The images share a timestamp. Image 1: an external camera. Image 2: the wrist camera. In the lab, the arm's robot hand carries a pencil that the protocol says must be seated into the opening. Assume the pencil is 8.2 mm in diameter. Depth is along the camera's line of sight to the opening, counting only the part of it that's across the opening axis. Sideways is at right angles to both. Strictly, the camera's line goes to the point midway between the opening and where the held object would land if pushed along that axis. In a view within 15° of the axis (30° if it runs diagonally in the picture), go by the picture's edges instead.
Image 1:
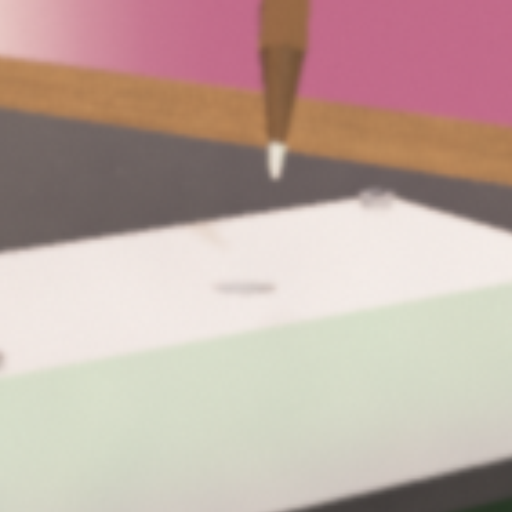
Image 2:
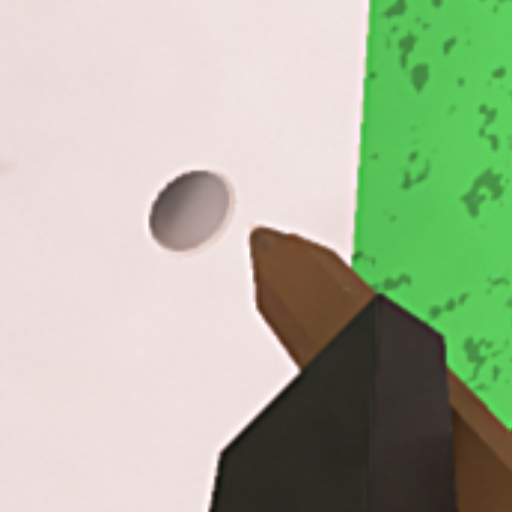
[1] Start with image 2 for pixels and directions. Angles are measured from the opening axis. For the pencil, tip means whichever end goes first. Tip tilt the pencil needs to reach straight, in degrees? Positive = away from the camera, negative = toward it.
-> -24°
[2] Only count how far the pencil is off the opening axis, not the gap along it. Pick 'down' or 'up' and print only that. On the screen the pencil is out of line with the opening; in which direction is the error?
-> up
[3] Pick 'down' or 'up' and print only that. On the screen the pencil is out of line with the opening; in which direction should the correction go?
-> down
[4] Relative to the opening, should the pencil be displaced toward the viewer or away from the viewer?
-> Away from the viewer
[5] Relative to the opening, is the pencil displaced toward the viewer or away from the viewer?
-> Toward the viewer
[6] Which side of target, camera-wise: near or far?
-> Near.
